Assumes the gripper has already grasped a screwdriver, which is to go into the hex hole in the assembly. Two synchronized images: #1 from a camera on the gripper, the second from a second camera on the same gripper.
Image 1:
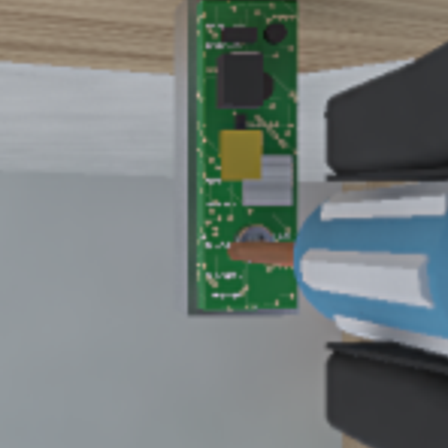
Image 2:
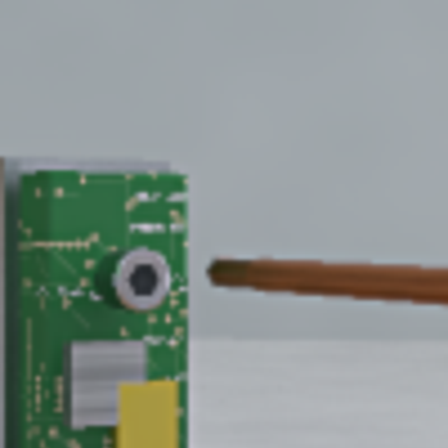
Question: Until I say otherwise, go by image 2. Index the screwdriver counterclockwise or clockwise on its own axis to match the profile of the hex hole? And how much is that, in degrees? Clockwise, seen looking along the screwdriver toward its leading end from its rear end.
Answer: Can't tell exactly from this view: somewhere between 7 degrees clockwise and 29 degrees counterclockwise. I'd look again from closer, or from another side.
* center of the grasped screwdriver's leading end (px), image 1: (236, 250)
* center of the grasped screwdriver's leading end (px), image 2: (219, 272)
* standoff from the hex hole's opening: 8.5 mm
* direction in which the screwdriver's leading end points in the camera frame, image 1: [-0.16, 0.01, 0.99]
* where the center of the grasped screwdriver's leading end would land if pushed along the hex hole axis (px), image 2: (184, 271)
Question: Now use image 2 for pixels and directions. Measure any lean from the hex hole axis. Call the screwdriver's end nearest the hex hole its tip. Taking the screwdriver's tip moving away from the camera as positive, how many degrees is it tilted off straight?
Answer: 2°
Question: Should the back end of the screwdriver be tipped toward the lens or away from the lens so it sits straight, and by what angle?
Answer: Away from the lens, 2°
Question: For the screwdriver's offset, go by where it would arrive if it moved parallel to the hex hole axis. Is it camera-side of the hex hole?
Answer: No.
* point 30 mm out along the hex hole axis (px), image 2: (274, 284)
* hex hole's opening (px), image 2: (144, 280)
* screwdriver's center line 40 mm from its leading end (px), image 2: (404, 283)
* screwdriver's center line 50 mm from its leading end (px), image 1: (308, 255)
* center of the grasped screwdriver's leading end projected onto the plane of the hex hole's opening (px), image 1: (228, 249)
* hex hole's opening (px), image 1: (256, 244)
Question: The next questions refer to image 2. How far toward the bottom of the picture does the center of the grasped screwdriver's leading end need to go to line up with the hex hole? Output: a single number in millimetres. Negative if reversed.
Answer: 1.2
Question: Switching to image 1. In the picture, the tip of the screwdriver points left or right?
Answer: left
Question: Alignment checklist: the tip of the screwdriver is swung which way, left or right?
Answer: left
